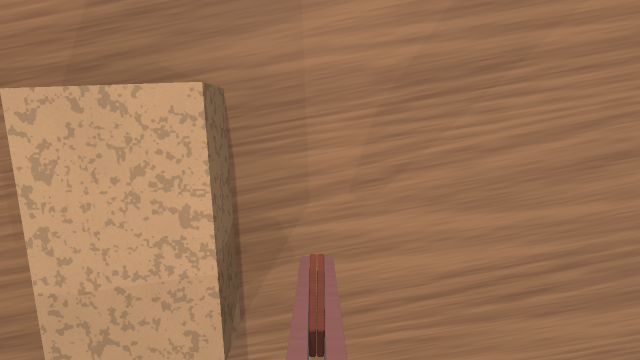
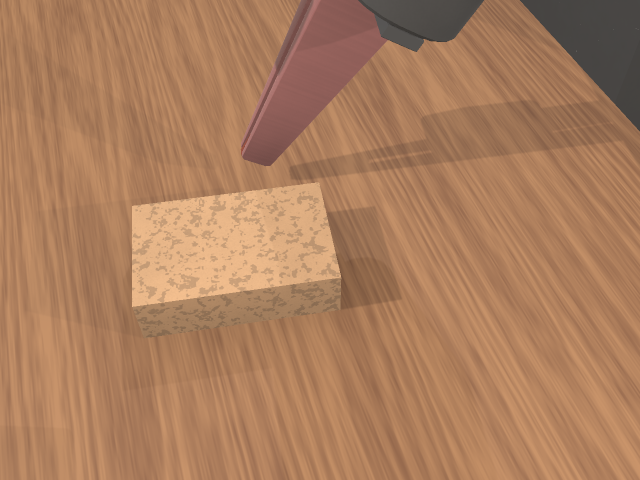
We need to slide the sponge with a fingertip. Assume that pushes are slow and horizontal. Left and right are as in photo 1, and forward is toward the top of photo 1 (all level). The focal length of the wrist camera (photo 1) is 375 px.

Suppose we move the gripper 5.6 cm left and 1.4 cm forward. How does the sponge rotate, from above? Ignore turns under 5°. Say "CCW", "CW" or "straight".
straight

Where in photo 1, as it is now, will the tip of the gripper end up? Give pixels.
(152, 230)
